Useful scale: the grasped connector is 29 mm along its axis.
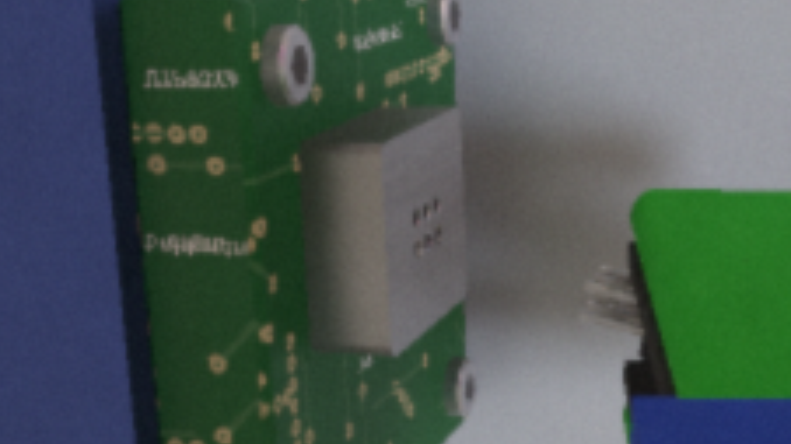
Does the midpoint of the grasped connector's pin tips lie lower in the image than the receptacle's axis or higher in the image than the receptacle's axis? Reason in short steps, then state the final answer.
Tip at (591, 292), receptacle at (427, 226)
Gap along the axis ≈ 12.2 mm
Pushed straight in, it lands at (454, 286)
Its miss has a component of 58.8 px toward the bottom of the picture
Scale that way ≈ 11.83 px/mm
Offset = 58.8 / 11.83 = 5.0 mm
Answer: lower
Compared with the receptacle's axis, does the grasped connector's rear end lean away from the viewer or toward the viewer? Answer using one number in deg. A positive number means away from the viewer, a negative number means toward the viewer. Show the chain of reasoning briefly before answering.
If it were straight, the grasped connector would be seen about 77° from end-on
It's seen about 80° from end-on
Its rear end leans 80 - 77 = 3° away from the viewer, so its tip points toward the viewer
Answer: 3
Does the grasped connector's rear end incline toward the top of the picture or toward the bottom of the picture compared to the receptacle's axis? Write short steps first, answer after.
Tip at (591, 292)
10 mm back along its center line: (704, 322)
If it were straight, that would be at (707, 297)
The difference has a component of 25.3 px toward the bottom of the picture
At about 11.91 px/mm, that's 25.3 / 11.91 = 2.1 mm
Its rear end leans asin(2.1 / 10) = 12° that way, so its tip points toward the top of the picture
Answer: down
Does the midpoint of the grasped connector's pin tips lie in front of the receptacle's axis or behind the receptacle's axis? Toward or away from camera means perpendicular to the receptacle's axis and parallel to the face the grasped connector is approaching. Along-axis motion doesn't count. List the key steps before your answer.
Tip at (591, 292), receptacle at (427, 226)
Gap along the axis ≈ 12.2 mm
Pushed straight in, it lands at (454, 286)
Its miss has a component of 28.9 px away from the viewer
Scale that way ≈ 3.78 px/mm
Offset = 28.9 / 3.78 = 7.6 mm
Answer: behind
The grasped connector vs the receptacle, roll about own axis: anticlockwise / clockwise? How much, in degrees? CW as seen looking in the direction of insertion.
0 degrees
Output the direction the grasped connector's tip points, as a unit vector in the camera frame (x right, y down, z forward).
[-0.95, -0.25, 0.17]
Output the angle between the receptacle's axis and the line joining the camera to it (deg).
71
